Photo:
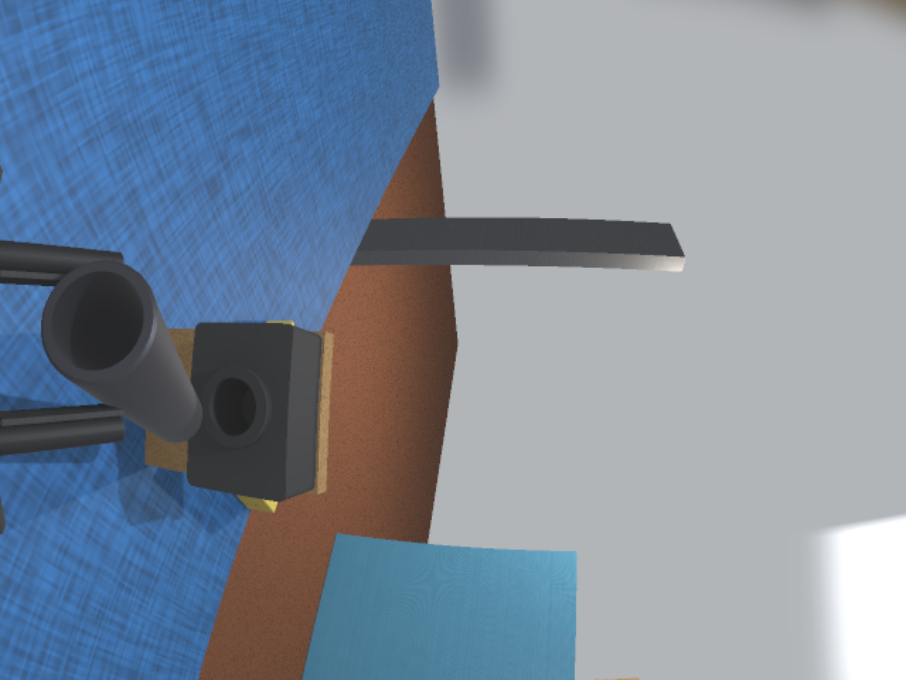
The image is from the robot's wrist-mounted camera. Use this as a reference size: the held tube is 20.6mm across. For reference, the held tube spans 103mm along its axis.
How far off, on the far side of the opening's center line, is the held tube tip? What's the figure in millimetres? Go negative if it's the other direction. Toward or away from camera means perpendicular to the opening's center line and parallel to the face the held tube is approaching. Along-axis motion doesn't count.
15
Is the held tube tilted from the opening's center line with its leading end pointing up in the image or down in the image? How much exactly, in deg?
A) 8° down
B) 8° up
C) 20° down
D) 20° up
A
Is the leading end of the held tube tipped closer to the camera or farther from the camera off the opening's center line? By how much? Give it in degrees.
32° farther
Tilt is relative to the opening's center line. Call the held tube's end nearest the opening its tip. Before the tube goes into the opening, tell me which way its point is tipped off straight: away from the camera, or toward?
Away
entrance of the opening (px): (231, 406)
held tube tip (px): (174, 413)
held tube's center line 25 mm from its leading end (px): (164, 402)
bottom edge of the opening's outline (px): (232, 436)
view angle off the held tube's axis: 11°
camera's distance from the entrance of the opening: 18.3 cm
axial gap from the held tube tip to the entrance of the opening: 15 mm
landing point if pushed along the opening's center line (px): (198, 413)
